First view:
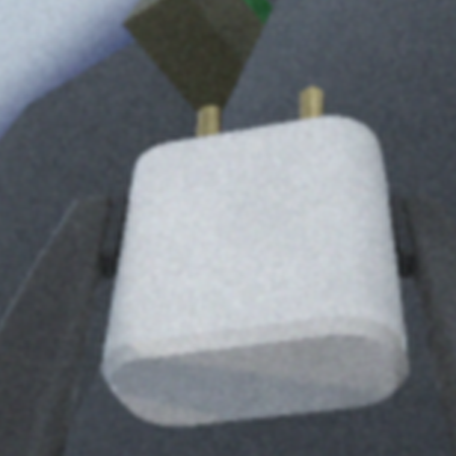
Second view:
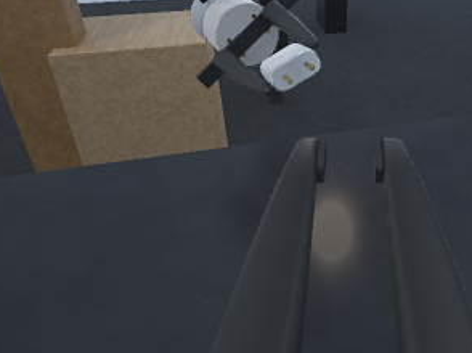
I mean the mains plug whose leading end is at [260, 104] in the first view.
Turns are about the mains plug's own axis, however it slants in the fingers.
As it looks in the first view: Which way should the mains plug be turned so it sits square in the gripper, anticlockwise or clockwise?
clockwise
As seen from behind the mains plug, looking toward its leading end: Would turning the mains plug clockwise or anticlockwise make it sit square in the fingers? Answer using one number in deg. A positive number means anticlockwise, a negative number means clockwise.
-14
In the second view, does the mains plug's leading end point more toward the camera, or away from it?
toward
